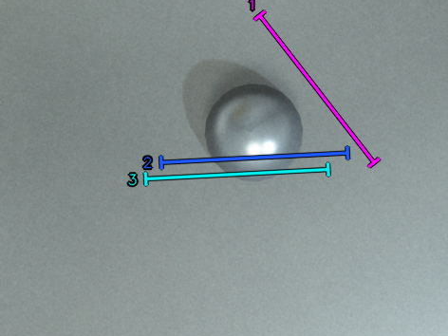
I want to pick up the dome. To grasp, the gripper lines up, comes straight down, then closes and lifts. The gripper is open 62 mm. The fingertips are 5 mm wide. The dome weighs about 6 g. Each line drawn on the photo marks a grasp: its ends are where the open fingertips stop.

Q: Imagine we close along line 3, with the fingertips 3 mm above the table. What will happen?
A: A finger catches its edge, and pushes it aside.
